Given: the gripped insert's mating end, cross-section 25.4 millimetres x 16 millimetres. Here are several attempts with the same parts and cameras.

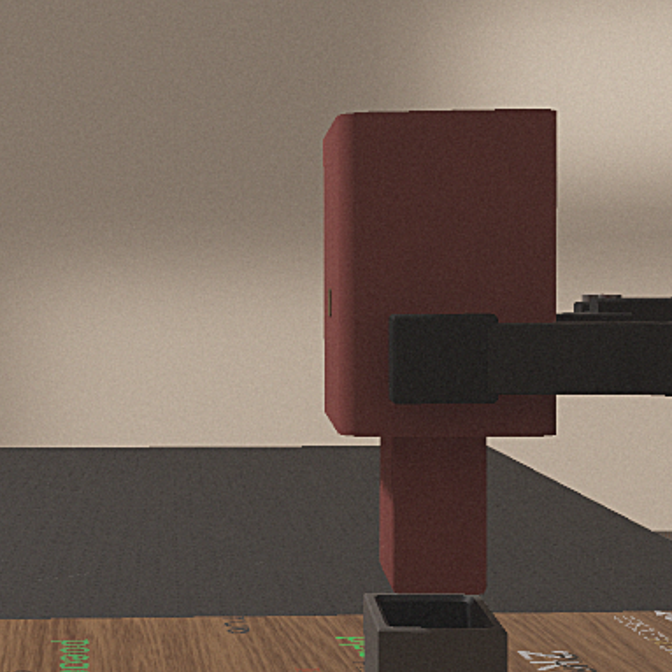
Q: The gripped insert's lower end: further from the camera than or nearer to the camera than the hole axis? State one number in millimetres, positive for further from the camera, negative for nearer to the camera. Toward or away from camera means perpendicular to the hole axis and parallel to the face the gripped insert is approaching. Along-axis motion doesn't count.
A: 0
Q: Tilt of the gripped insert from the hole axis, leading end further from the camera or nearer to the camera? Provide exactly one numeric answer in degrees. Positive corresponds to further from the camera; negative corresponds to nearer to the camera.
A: 0
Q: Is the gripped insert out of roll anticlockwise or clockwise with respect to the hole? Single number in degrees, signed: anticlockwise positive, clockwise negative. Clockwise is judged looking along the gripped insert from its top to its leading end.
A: 0
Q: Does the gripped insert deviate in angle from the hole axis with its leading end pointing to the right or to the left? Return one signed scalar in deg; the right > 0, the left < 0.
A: 0
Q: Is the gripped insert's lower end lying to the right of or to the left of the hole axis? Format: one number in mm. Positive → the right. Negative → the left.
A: 0
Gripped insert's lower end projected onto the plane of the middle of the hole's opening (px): (431,610)

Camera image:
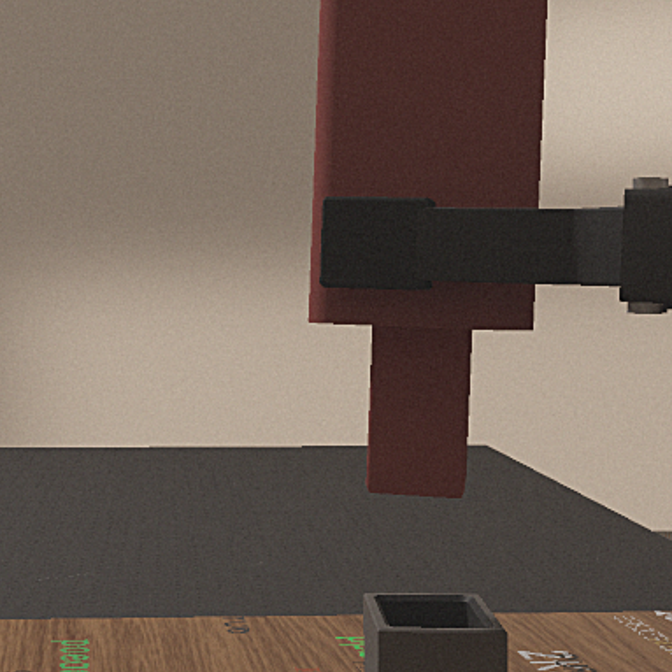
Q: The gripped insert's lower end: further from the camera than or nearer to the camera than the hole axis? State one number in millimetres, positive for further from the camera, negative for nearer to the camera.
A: -8
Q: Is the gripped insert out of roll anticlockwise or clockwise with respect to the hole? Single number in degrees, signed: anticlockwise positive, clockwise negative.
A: -9
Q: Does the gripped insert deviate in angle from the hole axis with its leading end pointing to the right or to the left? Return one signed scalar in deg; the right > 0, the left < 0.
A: -2
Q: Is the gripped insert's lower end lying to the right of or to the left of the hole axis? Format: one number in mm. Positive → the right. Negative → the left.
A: -2
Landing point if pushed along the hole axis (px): (418,619)

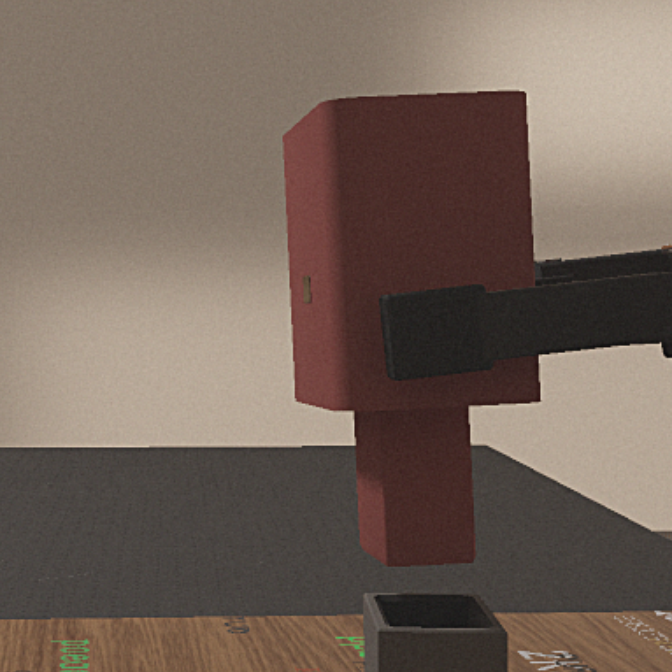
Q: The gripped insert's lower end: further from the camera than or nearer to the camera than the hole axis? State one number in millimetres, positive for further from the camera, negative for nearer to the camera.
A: 8
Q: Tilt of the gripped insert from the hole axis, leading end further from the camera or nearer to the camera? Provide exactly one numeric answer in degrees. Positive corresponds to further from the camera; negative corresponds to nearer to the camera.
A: -2
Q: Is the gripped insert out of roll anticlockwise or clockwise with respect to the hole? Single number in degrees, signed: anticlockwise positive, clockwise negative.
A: 7
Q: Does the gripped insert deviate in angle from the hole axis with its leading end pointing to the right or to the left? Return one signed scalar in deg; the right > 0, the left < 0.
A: 3
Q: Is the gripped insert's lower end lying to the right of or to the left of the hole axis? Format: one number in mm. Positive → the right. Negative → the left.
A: -3
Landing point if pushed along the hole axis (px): (416,601)
